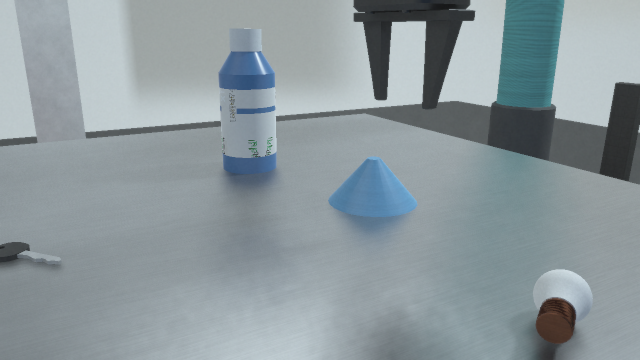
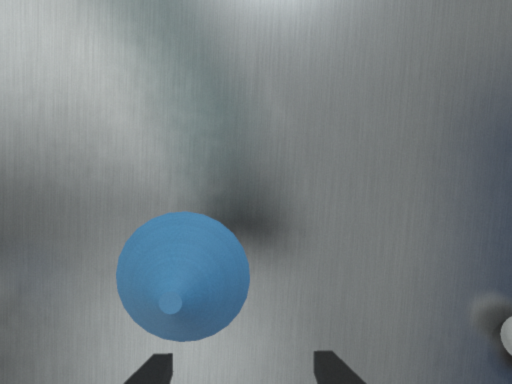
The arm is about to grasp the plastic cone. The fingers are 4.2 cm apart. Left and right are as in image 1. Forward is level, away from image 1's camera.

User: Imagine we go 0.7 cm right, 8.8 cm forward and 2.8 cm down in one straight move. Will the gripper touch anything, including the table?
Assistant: No
